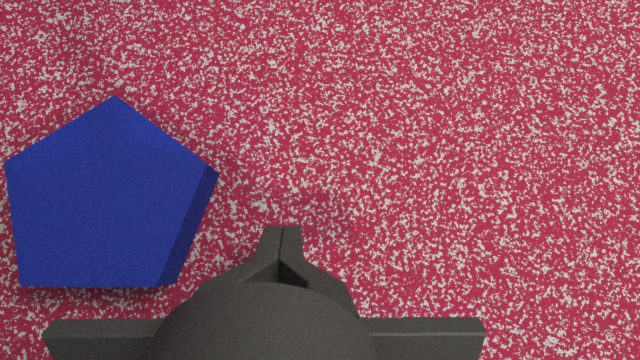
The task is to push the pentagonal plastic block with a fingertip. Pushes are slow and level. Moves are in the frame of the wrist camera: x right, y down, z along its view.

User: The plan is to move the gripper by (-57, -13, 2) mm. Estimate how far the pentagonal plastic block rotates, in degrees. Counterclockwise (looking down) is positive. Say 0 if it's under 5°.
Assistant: 0

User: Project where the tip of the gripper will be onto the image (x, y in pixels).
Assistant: (145, 207)

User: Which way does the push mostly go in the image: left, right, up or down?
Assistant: left

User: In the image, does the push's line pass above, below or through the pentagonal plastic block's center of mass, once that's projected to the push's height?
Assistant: Through it

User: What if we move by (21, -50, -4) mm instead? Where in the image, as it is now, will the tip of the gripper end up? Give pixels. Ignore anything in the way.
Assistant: (336, 114)

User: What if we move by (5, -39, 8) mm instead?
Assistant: (297, 145)
